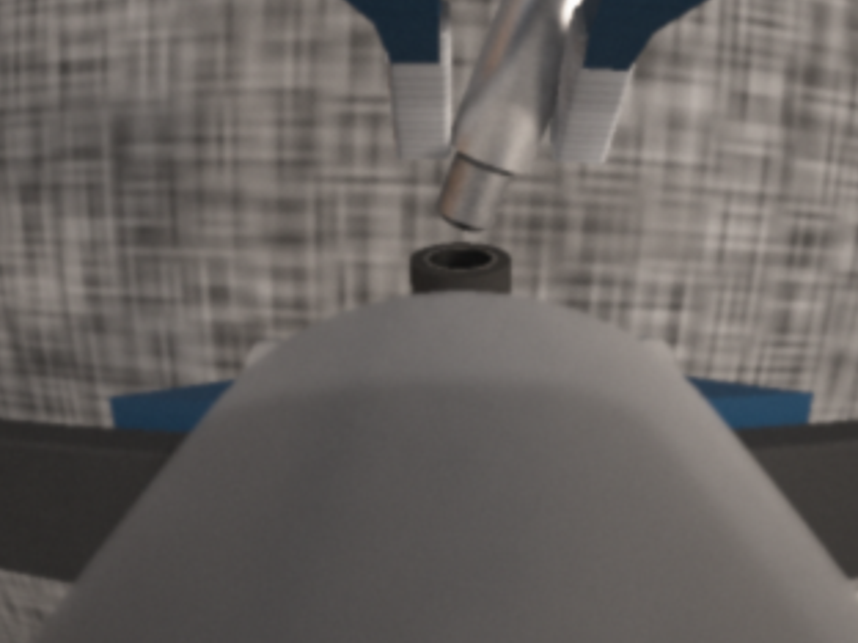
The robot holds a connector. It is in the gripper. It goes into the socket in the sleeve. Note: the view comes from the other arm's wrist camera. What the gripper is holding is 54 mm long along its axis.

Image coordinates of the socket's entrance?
x=460, y=258
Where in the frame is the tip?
x=460, y=222
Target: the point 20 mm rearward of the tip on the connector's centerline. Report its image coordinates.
x=499, y=125
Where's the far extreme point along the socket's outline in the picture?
x=460, y=248
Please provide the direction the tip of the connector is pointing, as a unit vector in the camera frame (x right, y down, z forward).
[-0.35, 0.86, 0.38]
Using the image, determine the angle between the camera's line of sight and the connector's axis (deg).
73.3
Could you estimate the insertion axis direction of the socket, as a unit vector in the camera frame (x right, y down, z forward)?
[0.01, 0.92, 0.39]
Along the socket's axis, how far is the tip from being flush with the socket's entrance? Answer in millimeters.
5.2 mm
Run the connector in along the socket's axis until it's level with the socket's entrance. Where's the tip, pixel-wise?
x=461, y=248
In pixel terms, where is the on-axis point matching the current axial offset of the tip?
x=460, y=231
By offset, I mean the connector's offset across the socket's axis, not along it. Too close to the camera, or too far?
Too far.
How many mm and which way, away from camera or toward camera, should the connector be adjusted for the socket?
5.4 mm toward the camera.
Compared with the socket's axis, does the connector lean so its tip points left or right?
Left
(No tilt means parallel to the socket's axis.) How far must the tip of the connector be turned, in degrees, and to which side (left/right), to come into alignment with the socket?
21.0 degrees, right
